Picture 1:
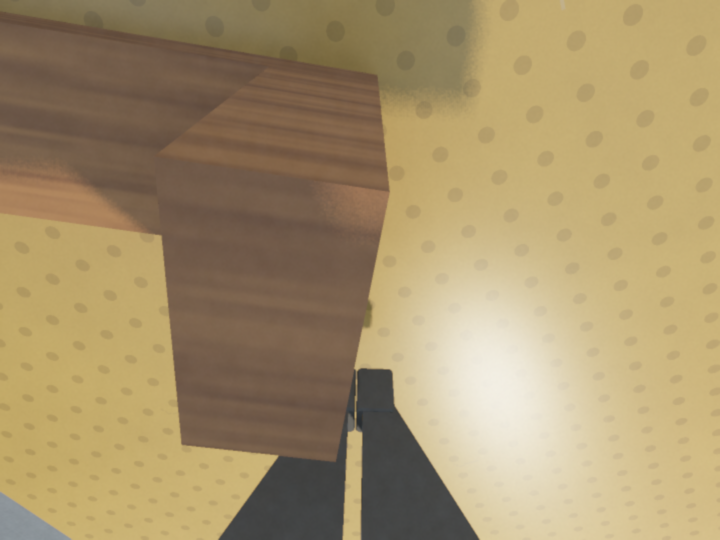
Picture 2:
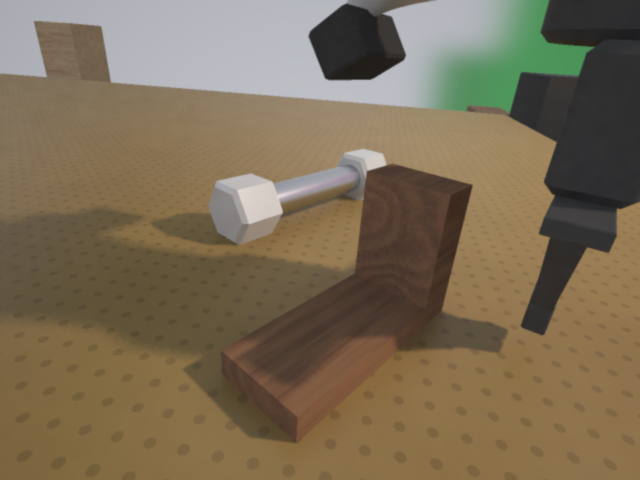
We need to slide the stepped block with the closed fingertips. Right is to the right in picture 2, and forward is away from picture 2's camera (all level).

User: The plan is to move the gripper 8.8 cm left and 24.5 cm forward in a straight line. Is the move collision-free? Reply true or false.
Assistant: false
